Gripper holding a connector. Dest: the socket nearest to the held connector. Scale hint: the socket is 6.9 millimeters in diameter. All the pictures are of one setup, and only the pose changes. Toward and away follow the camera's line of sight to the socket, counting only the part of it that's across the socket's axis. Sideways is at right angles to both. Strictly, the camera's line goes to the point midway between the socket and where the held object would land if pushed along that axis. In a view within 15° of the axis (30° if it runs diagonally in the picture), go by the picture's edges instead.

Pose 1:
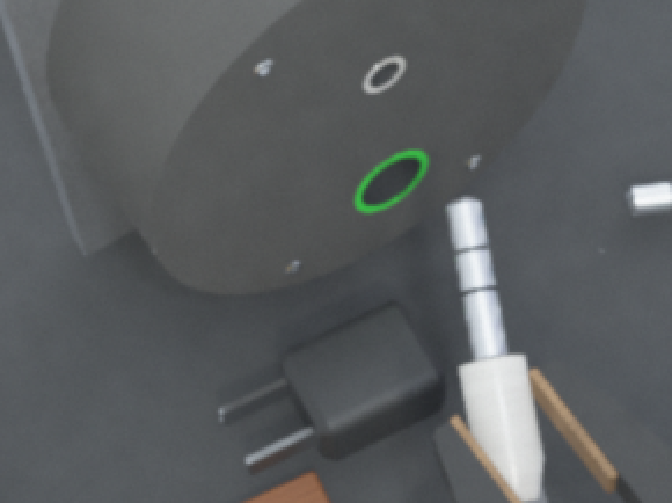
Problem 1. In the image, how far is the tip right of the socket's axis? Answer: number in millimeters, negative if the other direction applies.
-3.2
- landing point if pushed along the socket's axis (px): x=364, y=77
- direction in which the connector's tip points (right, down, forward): [-0.17, -0.98, 0.14]
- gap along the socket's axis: 32.9 mm

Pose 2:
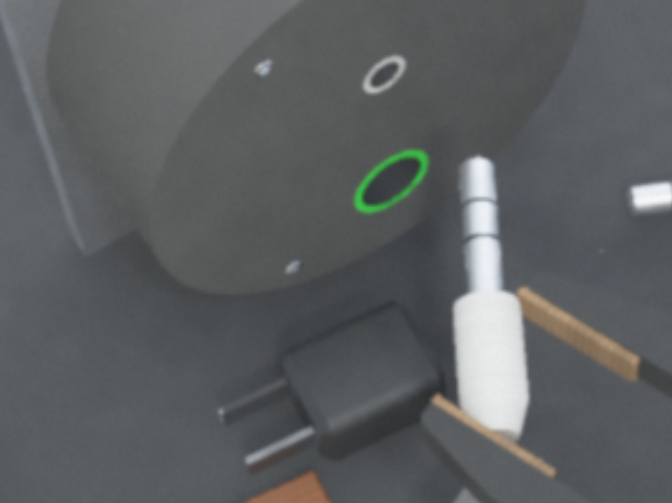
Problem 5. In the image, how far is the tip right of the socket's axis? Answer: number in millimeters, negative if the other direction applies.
+3.0
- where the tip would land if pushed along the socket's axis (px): x=398, y=67
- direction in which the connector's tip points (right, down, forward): [-0.04, -0.88, 0.47]
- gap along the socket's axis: 26.2 mm

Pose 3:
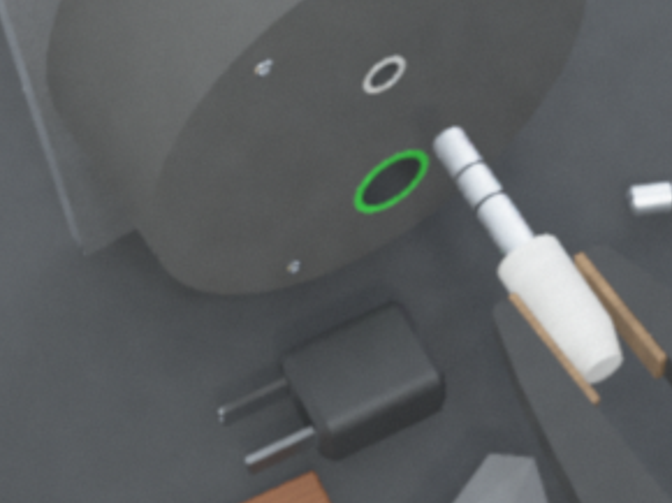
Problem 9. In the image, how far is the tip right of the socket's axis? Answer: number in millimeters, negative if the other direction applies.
+1.7
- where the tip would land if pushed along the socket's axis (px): x=385, y=61
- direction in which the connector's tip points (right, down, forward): [-0.47, -0.75, 0.46]
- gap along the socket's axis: 20.4 mm
